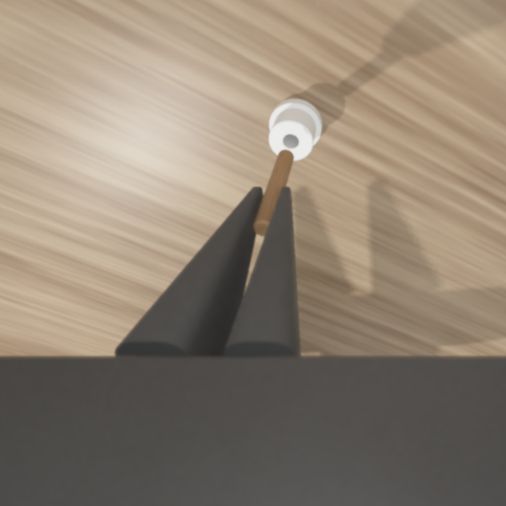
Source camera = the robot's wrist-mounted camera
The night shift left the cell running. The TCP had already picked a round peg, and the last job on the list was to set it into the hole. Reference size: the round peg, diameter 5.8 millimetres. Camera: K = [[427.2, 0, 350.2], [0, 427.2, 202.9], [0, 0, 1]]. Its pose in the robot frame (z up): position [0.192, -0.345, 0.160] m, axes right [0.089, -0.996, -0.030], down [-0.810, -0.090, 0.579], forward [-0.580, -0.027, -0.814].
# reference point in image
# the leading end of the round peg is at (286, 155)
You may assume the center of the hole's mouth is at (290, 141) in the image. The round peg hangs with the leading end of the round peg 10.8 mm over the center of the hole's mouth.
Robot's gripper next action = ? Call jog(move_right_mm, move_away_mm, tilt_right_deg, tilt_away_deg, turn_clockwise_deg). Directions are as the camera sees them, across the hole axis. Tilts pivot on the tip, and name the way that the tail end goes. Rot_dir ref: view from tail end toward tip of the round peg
jog(0.1, -0.1, 0, 0, 0)

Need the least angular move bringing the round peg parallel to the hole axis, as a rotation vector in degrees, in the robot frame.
[0, 0, 0]

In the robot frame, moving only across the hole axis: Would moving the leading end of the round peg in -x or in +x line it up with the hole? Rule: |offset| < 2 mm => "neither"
neither

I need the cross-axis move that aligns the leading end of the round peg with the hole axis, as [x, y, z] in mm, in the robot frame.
[0.0, -0.1, 0.0]

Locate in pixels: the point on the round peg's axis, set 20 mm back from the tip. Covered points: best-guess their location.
(276, 186)

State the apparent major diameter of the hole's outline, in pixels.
17

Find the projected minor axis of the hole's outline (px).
14

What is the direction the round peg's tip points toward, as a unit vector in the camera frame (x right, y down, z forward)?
[0.03, -0.58, 0.82]

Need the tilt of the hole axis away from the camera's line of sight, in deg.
29

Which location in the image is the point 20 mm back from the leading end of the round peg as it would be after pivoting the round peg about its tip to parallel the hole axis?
(276, 186)

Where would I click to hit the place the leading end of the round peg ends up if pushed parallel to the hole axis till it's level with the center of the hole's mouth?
(290, 141)

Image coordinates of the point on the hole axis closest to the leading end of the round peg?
(286, 155)
